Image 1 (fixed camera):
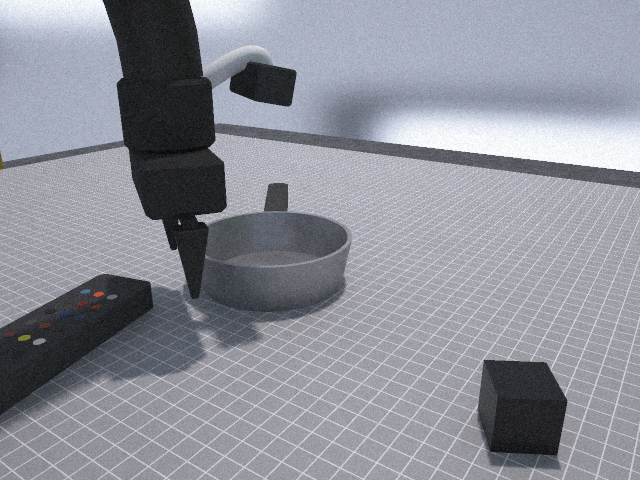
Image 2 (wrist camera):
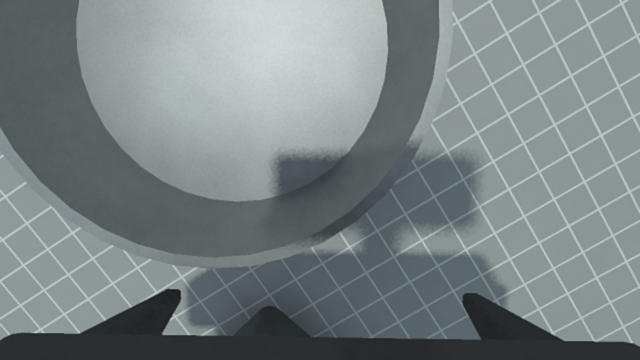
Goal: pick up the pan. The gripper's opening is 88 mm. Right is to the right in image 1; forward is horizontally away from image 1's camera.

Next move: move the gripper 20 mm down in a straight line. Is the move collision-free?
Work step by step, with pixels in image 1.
Path of the gripper's tip: (183, 271) to (185, 295)
Height above the table: 34 mm to 14 mm
Nothing is in the way.
Answer: Yes
